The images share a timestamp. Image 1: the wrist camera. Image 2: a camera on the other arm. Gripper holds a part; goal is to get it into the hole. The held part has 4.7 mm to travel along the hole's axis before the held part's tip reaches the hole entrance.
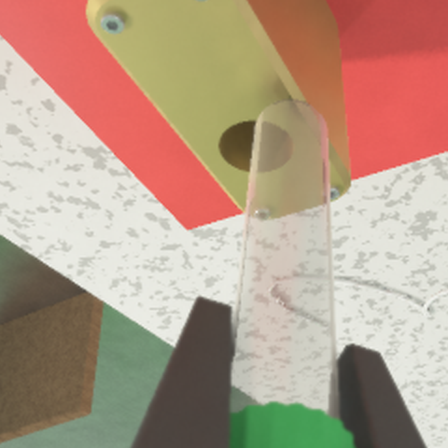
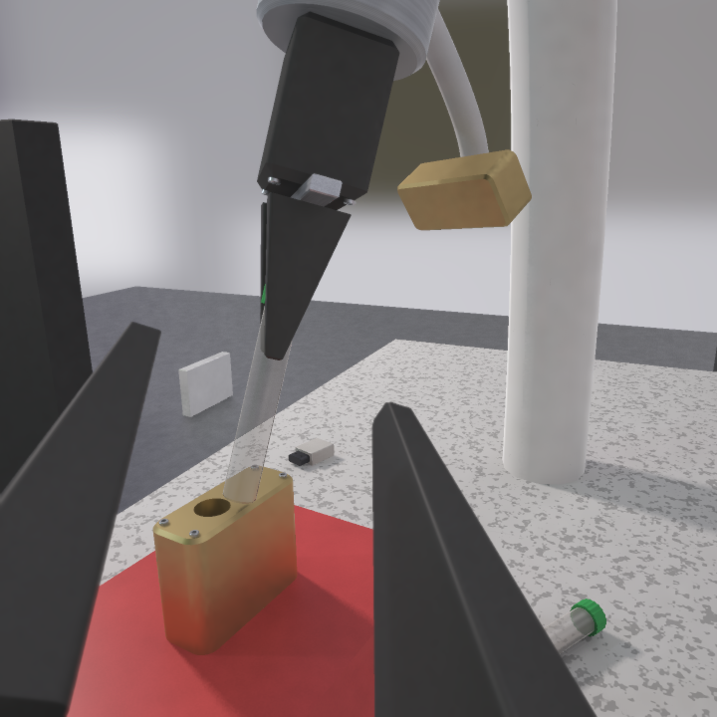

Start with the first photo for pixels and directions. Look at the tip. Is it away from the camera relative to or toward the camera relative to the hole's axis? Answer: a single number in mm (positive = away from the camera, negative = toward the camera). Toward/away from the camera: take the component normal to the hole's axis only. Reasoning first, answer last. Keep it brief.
The first photo: tip at [291, 131], hole at [256, 147]
The second photo: tip at [239, 498], hole at [212, 507]
Let g be the gap along the axis, d the offset away from the first photo's camera, and s the offset to the right in the first photo
s ≈ 7.3 mm
In the first photo it looks -3.4 mm out along the axis: 0.72 g + 0.69 d - 0.02 s = -3.4
In the second photo it looks 2.3 mm out along the axis: 0.88 g - 0.15 d - 0.46 s = 2.3
Solving: g = 4.8 mm, d = -9.7 mm
=> -9.7

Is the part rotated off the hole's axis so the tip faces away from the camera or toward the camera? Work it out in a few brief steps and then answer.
If it were straight, the part would be seen about 45° from end-on
It's seen about 27° from end-on
Its back end leans 45 - 27 = 18° toward the camera, so its tip points away from the camera
=> away

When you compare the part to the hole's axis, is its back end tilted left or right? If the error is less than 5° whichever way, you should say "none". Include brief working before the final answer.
Tip at [291, 131]
50 mm back along its center line: [286, 280]
If it were straight, that would be at [299, 346]
The difference has a component of 13.2 px left
At about 6.24 px/mm, that's 13.2 / 6.24 = 2.1 mm
Its back end leans asin(2.1 / 50) = 2° that way, so its tip points right
=> none
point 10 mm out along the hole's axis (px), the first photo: [256, 183]
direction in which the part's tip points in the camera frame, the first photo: [-0.08, -0.63, 0.77]
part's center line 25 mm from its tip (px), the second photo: [251, 442]
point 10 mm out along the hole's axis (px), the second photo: [210, 486]
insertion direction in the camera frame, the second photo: [0.01, 0.96, 0.28]
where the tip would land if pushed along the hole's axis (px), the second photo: [239, 507]
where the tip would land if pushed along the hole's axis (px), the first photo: [291, 114]
